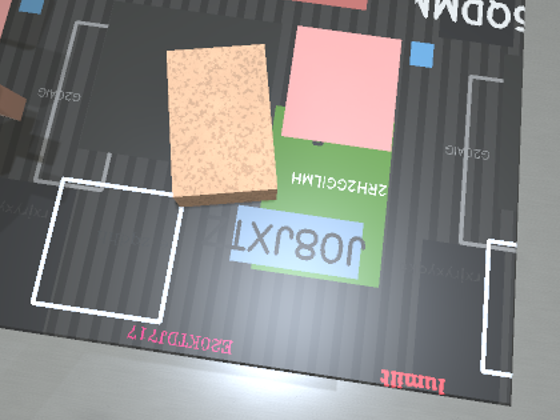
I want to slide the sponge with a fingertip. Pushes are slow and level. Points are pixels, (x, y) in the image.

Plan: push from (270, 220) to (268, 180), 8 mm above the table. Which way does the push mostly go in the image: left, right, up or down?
up

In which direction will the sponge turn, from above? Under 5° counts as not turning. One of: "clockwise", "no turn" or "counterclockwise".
counterclockwise
